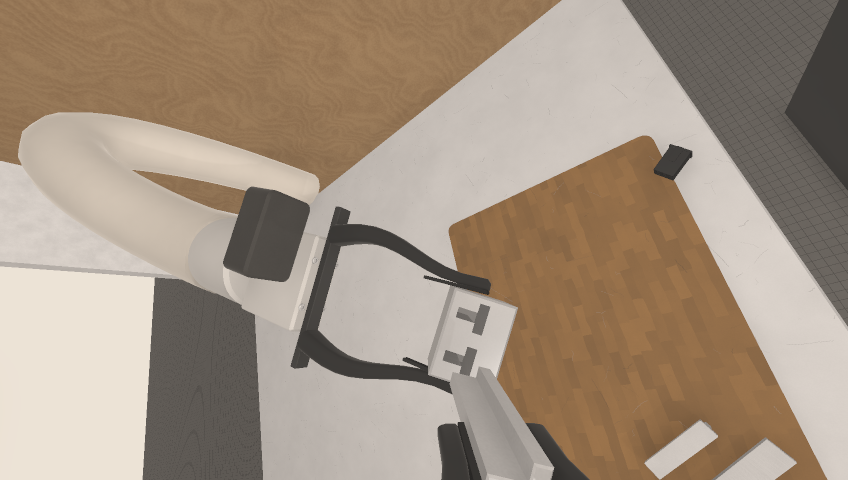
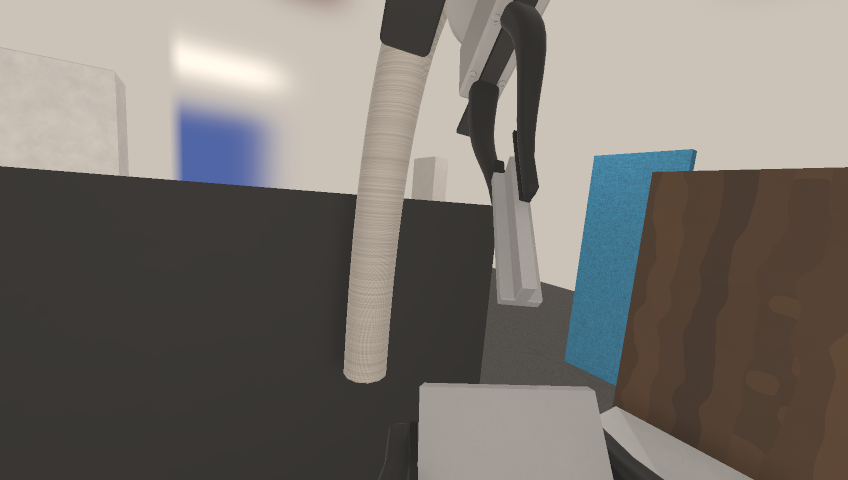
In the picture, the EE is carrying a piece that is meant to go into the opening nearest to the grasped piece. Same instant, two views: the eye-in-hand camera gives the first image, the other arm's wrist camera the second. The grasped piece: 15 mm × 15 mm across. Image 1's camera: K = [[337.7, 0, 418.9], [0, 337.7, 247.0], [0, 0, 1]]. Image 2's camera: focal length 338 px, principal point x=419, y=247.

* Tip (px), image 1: x=468, y=381
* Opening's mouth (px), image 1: x=458, y=359
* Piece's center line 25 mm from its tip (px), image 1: x=480, y=410
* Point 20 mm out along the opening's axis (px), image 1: x=462, y=371
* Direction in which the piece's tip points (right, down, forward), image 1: [-0.03, -0.01, 1.00]
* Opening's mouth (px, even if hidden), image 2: x=535, y=390
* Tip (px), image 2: x=523, y=297
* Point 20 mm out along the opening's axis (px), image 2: x=526, y=325
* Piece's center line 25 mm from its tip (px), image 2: x=518, y=238
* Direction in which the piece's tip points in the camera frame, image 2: [-0.08, 0.83, -0.54]
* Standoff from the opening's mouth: 30 mm
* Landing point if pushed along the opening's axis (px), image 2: x=535, y=391
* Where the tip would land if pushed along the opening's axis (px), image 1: x=460, y=361

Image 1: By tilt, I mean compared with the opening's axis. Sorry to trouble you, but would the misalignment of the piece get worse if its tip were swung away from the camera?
No

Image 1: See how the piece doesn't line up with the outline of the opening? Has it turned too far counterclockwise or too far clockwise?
counterclockwise

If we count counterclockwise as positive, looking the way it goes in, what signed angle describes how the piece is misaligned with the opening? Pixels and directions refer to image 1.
3°

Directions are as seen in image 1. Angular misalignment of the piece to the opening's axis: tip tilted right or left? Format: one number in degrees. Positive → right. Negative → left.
-1

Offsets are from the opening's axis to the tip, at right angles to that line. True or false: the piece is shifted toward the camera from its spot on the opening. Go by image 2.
False

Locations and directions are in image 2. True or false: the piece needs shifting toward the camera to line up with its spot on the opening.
True
